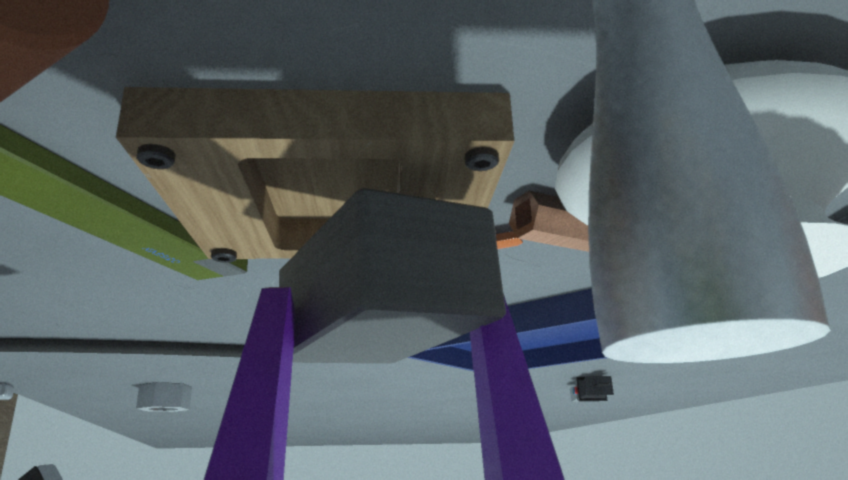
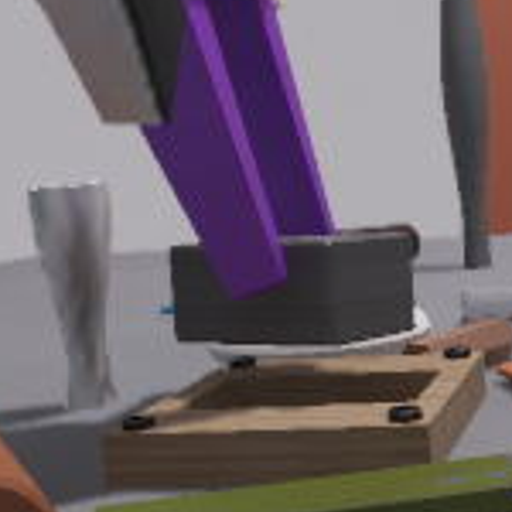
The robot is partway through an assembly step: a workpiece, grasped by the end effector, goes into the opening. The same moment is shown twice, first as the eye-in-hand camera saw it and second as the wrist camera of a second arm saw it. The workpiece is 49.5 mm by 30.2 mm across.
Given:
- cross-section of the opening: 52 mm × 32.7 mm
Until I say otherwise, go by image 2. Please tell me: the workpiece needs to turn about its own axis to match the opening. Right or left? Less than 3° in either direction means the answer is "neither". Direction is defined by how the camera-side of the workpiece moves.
Right

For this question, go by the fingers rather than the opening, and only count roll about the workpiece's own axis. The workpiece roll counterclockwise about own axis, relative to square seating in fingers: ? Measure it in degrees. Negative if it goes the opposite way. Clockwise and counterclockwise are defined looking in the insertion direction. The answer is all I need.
-25

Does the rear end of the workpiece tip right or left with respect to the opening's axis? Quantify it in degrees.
Right, 1°

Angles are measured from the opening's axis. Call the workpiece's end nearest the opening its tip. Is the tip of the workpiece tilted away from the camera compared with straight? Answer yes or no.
no

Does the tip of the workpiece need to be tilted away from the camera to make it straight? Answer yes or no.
yes

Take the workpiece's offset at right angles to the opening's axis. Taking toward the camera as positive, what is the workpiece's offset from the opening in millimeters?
-12.7 mm

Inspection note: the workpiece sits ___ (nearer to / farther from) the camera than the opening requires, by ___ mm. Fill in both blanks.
Farther from, 12.7 mm

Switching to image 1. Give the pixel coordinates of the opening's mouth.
(329, 212)

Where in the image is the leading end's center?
(376, 241)

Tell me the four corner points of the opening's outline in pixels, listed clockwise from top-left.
(234, 157), (402, 158), (395, 250), (276, 250)

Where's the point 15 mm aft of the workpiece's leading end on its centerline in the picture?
(380, 307)

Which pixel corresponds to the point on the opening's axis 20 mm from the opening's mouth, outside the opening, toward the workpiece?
(326, 293)

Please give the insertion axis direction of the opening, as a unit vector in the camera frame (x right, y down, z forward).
[-0.03, -0.93, 0.36]

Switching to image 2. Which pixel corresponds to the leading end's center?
(294, 336)

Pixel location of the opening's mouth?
(313, 389)

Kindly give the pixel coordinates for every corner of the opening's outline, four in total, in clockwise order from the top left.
(174, 410), (227, 378), (442, 369), (414, 402)

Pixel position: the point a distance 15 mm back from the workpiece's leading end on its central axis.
(290, 271)

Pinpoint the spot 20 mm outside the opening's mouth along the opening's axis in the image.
(305, 299)

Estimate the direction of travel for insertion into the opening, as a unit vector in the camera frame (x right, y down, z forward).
[0.08, 0.99, 0.11]

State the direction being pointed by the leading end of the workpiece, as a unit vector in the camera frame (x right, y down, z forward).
[0.06, 1.00, 0.06]

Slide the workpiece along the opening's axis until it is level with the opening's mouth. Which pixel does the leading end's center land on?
(298, 380)

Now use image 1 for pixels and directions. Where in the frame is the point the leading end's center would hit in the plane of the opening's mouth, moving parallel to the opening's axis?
(376, 199)
